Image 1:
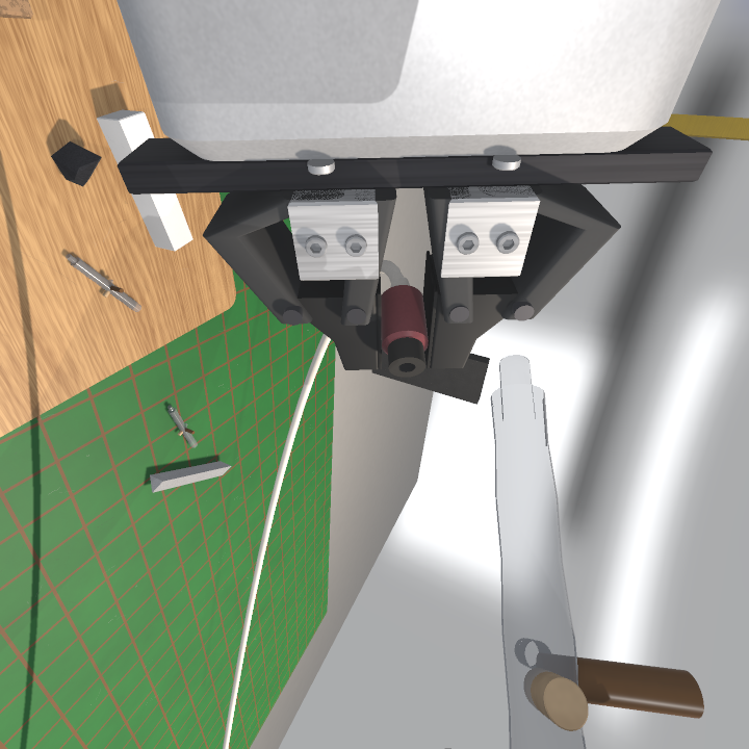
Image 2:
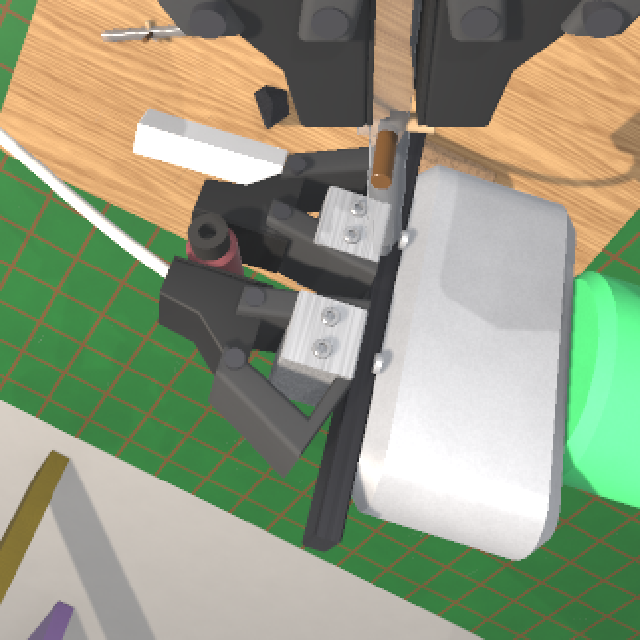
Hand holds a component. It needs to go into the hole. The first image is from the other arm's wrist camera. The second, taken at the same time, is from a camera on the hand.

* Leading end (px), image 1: (514, 362)
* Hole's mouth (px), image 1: (407, 367)
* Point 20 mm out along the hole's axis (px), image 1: (413, 440)
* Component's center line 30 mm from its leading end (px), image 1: (536, 626)
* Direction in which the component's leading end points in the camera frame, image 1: [0.10, -0.86, 0.50]
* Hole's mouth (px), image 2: (207, 230)
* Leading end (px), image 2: (382, 247)
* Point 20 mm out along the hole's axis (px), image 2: (194, 184)
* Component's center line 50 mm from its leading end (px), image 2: (394, 45)
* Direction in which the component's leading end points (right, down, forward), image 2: [0.02, 0.69, 0.73]
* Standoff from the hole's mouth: 2.74 cm
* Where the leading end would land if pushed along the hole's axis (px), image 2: (376, 307)
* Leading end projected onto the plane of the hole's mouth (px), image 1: (479, 226)

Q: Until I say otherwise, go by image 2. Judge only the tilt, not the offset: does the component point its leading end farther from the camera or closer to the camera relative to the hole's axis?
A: Closer

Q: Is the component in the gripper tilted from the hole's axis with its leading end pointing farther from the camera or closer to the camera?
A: Closer

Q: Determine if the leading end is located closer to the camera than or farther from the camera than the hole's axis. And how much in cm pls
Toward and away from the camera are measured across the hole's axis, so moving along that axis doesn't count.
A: Closer, 2.50 cm

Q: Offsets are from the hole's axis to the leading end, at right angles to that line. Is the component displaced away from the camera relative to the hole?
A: No
